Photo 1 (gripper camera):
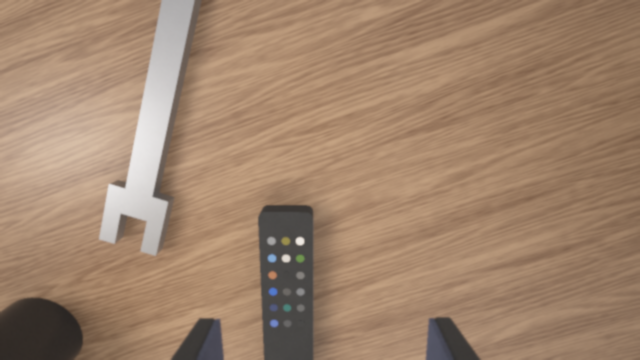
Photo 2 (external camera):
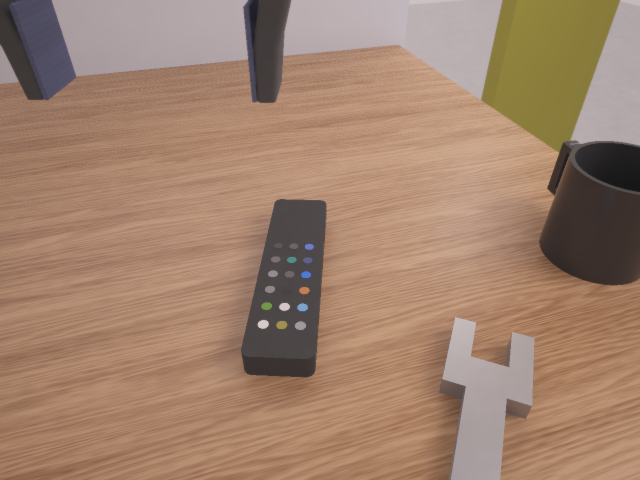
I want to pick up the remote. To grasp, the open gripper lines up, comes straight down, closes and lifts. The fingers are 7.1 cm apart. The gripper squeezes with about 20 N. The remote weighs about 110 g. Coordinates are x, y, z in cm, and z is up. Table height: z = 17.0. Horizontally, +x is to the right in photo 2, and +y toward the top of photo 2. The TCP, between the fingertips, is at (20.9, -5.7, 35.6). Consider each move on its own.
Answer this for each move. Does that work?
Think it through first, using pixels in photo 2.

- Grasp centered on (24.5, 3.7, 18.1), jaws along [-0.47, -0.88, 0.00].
Open fingertips: (265, 301) and (314, 244)
Their height above the table: 1.1 cm
Way in: a finger hits the remote at (254, 292).
Answer: No.

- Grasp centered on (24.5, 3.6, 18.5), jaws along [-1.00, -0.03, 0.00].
Open fingertips: (243, 269) and (339, 267)
Their height above the table: 1.5 cm
Way in: clear.
The fingers overlap it by 0.4 cm from their tips.
Width at the pads: 4.6 cm
Once gripped, the pads press on it about 5° from head-on.
Weight: about 110 g
Center of mass: (291, 272), 0.2 cm horizontally from the middle of where it's gripped
The pads can hold that.
Answer: Yes.

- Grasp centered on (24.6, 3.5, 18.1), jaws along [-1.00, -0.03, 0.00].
Open fingertips: (245, 274) and (340, 272)
Their height above the table: 1.1 cm
Way in: clear.
The fingers overlap it by 0.8 cm from their tips.
Width at the pads: 4.6 cm
Once gripped, the pads press on it about 5° from head-on.
Weight: about 110 g
Center of mass: (291, 272), 0.3 cm horizontally from the middle of where it's gripped
The pads can hold that.
Answer: Yes.

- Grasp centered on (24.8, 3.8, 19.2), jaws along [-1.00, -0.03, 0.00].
Open fingertips: (246, 261) and (343, 259)
Their height above the table: 2.2 cm
Way in: clear.
Between the pads: nothing. They close 0.3 cm short of it.
Answer: No.

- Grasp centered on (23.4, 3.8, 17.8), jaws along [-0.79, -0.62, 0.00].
Open fingertips: (235, 294) and (314, 255)
Their height above the table: 0.8 cm
Way in: a finger hits the remote at (305, 238).
Answer: No.
